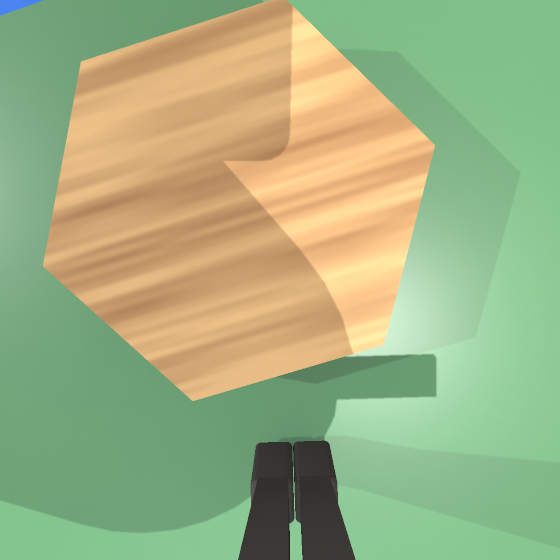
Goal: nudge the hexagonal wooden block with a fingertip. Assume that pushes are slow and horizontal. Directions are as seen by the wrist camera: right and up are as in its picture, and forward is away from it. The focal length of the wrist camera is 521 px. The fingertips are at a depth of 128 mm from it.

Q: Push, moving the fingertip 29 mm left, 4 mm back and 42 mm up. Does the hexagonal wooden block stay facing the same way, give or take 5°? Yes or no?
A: No
